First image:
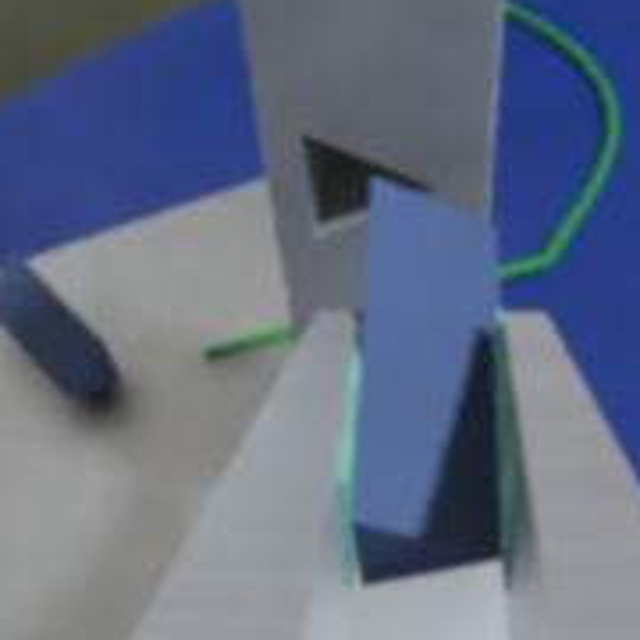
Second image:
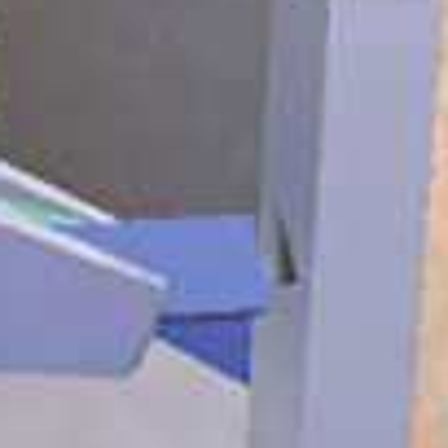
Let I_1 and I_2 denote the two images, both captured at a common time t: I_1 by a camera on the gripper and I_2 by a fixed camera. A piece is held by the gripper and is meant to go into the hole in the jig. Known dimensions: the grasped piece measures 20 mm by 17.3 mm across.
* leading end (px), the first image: (415, 226)
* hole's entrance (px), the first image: (351, 188)
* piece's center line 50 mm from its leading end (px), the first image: (407, 556)
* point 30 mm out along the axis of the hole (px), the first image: (336, 356)
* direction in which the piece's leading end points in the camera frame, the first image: [0.01, -0.75, 0.66]
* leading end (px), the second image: (256, 281)
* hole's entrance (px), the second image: (278, 252)
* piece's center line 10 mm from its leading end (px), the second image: (200, 284)
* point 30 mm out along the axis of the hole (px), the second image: (112, 261)
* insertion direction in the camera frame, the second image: [0.98, -0.04, 0.19]
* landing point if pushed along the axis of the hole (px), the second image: (293, 278)
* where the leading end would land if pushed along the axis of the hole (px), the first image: (416, 193)
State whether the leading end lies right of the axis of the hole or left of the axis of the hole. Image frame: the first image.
right
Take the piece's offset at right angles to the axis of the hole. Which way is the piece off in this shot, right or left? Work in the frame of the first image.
It's off to the right.
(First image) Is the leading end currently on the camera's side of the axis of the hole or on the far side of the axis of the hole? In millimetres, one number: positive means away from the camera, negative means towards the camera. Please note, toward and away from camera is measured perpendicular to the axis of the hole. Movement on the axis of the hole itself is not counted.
0.2
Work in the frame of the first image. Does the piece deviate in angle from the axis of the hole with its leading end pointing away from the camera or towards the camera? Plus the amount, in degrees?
0°
